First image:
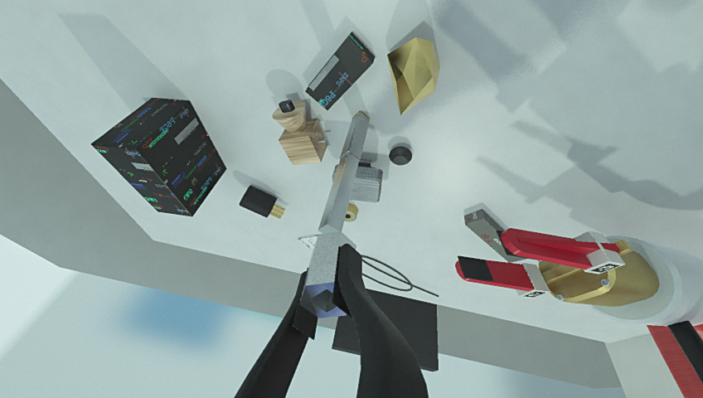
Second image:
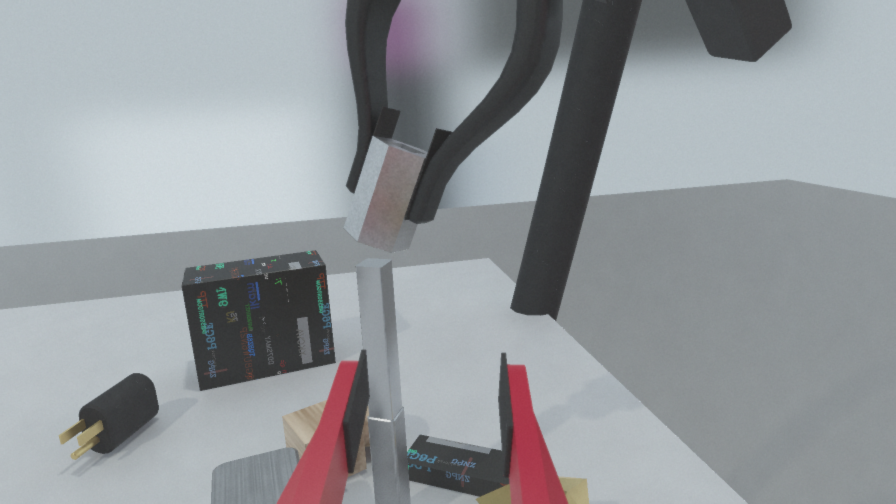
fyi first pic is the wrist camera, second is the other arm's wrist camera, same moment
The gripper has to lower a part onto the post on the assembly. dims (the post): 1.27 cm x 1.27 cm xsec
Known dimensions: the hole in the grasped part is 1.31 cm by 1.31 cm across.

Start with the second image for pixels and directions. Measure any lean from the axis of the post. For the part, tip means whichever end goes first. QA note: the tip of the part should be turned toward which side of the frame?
Right

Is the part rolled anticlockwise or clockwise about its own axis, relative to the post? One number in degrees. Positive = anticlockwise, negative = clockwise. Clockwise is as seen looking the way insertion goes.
-8.3

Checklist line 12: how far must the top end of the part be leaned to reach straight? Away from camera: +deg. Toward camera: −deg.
3.7°

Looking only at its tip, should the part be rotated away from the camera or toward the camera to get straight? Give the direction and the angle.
Toward the camera, 3.7°

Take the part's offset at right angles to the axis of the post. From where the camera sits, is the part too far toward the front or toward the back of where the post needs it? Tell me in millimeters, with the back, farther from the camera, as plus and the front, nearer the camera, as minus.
-6 mm

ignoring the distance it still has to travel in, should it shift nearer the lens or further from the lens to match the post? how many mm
further from the lens, 6 mm
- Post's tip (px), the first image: (329, 231)
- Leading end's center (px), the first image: (334, 248)
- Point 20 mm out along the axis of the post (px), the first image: (322, 257)
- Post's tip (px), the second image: (373, 262)
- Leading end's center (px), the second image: (376, 239)
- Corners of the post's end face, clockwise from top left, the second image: (354, 266), (367, 258), (392, 259), (380, 267)
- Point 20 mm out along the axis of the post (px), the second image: (370, 219)
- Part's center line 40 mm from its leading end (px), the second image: (405, 152)
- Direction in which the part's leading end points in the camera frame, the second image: [-0.34, 0.91, 0.25]
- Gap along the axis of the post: 12 mm
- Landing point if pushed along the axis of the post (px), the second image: (378, 266)
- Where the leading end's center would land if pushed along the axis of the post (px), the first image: (338, 232)

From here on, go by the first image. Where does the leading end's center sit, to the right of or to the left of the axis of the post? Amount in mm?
Right, 6 mm

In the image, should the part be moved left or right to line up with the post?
Left

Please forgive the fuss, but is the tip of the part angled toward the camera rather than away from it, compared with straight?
No
